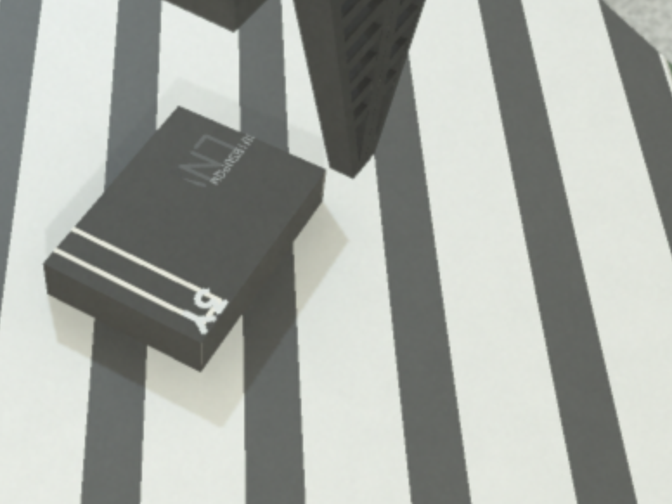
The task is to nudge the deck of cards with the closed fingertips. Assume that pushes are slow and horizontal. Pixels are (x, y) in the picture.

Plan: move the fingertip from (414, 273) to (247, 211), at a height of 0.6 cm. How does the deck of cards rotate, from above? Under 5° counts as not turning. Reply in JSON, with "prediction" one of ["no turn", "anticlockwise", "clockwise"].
{"prediction": "anticlockwise"}
